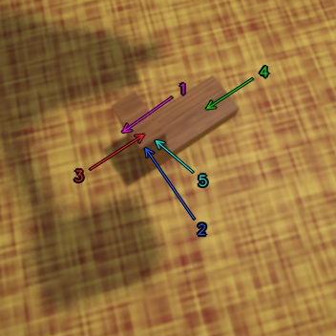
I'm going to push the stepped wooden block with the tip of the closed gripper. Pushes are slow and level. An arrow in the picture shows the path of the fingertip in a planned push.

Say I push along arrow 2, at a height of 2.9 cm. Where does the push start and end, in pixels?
From (194, 218) to (145, 148)

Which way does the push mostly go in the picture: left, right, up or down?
up

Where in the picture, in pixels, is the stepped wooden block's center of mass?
(168, 126)

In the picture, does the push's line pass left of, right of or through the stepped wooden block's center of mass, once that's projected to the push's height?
Left of it

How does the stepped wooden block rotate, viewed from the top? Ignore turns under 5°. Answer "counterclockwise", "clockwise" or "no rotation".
clockwise
